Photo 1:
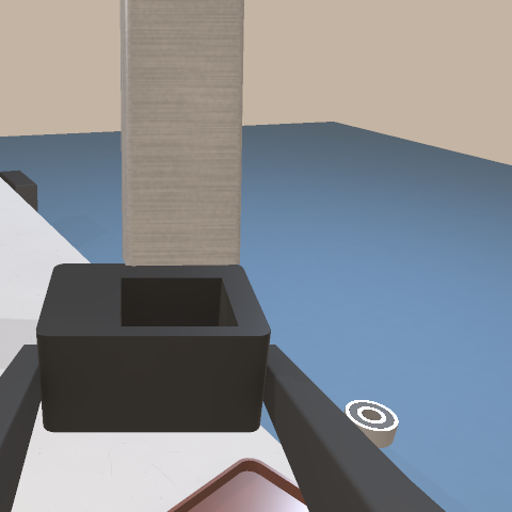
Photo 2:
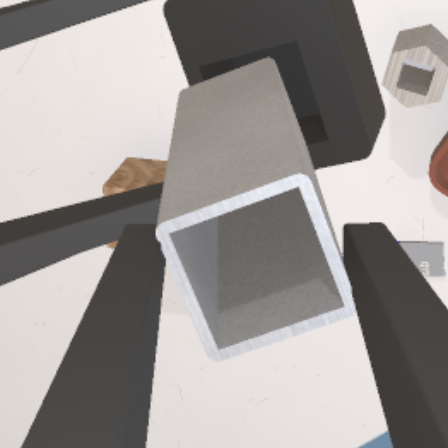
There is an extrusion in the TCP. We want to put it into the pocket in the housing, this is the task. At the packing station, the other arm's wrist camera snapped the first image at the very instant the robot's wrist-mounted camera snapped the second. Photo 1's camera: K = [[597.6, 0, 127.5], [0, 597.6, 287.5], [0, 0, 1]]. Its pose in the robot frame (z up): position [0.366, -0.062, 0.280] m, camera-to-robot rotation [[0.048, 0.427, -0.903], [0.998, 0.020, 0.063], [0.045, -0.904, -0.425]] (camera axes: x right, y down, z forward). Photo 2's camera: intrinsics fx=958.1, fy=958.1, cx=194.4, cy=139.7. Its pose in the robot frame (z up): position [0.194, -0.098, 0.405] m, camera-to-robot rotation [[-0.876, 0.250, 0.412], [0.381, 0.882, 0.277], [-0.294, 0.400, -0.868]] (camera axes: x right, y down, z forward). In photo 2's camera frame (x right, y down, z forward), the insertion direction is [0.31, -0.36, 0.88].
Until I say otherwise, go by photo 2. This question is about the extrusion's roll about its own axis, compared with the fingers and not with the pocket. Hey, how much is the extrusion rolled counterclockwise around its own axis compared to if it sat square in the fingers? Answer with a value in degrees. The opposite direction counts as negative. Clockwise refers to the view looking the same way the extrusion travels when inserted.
21
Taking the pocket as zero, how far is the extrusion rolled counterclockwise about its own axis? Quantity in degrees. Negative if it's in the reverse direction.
3
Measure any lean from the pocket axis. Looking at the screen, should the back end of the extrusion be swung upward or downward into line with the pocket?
downward
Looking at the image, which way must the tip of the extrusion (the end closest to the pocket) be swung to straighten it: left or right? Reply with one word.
right
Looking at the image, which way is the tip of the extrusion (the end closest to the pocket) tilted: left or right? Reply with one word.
left
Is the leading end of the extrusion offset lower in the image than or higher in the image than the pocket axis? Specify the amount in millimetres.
1 mm lower
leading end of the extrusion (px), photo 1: (176, 260)
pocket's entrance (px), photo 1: (175, 300)
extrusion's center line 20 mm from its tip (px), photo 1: (177, 152)
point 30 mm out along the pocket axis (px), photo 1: (180, 147)
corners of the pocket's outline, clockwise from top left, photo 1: (121, 278), (221, 278), (238, 326), (119, 326)
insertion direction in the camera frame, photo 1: [0.00, 0.91, 0.42]
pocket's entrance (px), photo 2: (263, 103)
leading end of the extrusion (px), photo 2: (242, 120)
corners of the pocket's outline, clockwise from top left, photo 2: (198, 66), (297, 40), (328, 140), (231, 161)
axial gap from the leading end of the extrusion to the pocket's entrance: 9 mm
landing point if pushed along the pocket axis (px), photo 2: (254, 104)
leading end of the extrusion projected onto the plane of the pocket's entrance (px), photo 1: (175, 304)
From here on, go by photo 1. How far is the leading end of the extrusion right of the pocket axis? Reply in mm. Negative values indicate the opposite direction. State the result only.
0
